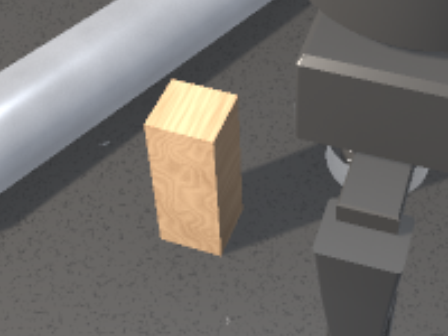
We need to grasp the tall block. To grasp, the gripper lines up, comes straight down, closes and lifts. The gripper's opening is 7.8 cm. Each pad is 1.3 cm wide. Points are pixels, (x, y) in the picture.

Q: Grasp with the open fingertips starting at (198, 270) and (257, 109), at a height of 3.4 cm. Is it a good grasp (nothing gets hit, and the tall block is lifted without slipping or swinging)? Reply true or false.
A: true
